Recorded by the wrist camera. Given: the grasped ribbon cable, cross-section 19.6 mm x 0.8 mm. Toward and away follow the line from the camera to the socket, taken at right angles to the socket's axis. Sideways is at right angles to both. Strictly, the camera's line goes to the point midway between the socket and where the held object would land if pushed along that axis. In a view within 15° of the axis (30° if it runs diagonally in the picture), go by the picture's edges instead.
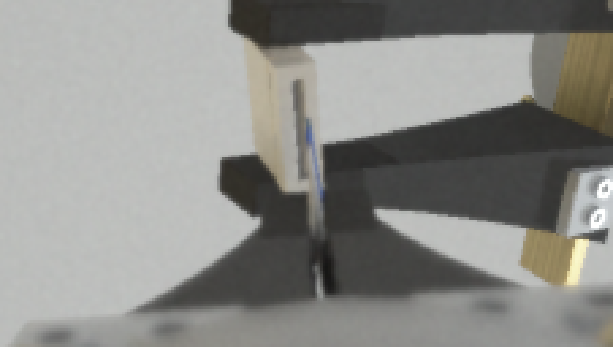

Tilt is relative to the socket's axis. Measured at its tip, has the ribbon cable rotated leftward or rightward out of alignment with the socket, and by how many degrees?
Rightward, 15°

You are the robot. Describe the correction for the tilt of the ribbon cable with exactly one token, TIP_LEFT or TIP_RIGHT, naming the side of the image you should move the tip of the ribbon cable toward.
TIP_LEFT

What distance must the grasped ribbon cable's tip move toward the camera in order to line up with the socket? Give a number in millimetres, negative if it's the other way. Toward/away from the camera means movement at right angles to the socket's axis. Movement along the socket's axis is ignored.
4.7

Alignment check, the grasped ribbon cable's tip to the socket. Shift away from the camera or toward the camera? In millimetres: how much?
toward, 4.7 mm

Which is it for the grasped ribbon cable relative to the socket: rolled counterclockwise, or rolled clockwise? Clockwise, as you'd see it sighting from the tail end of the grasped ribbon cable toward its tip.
counterclockwise

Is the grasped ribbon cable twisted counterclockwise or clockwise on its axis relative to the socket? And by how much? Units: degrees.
counterclockwise, 5°

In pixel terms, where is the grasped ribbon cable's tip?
(315, 165)

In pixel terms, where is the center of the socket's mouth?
(300, 131)

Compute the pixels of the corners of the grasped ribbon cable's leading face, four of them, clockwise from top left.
(305, 118), (310, 117), (325, 209), (321, 209)

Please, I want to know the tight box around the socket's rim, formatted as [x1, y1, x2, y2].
[291, 78, 309, 181]

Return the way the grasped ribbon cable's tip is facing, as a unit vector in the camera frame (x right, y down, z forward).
[-0.02, -0.52, 0.86]

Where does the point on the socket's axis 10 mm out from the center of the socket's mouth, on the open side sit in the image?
(318, 152)

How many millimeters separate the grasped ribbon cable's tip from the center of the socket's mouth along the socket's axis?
5.2 mm

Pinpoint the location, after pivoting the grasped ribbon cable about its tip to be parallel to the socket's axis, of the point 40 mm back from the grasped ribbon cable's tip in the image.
(402, 275)

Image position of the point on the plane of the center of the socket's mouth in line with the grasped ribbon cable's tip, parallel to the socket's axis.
(306, 153)
